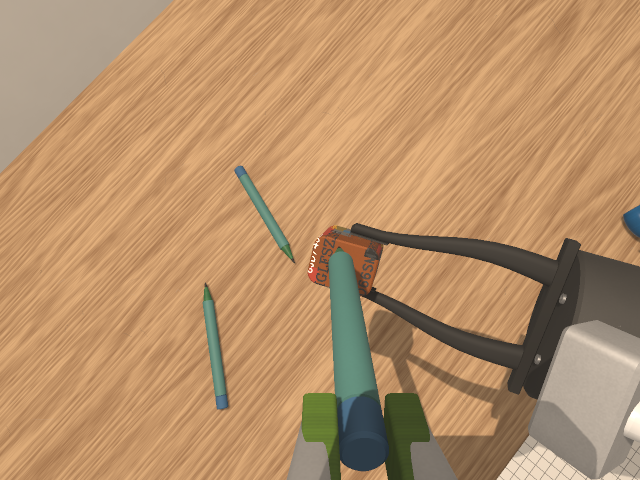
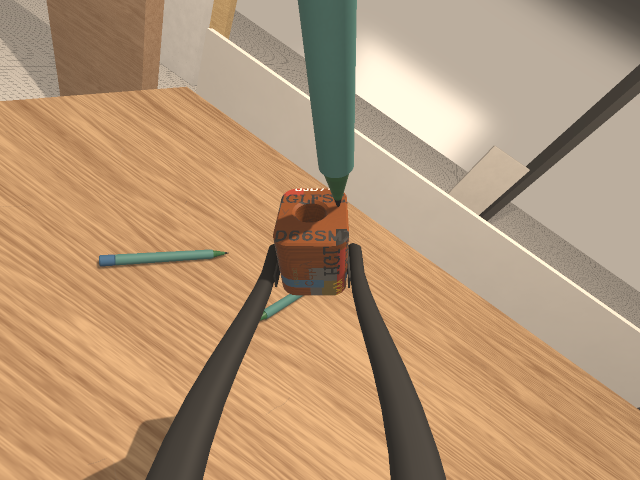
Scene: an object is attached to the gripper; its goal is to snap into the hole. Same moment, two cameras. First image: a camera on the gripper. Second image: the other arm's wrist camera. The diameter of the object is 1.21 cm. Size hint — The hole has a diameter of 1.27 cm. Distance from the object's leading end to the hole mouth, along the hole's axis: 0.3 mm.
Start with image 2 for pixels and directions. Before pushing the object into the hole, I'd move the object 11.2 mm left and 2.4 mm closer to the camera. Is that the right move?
Not yet. Tilt the object's tail end 3° right and 14° farther from the camera, pivoting on its leading end. Then make that move, and guide it straight in.
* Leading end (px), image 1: (338, 247)
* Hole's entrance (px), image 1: (339, 267)
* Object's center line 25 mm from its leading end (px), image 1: (341, 265)
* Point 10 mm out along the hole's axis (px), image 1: (335, 273)
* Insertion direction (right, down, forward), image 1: [0.23, -0.23, 0.95]
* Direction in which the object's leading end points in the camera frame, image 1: [0.00, -0.34, 0.94]
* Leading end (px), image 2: (338, 205)
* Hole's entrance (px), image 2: (310, 210)
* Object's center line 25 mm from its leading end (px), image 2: (335, 157)
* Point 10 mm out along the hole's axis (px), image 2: (309, 189)
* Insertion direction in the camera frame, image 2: [0.03, 0.73, 0.69]
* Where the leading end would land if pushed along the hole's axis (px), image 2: (338, 206)
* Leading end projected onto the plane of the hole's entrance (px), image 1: (339, 247)
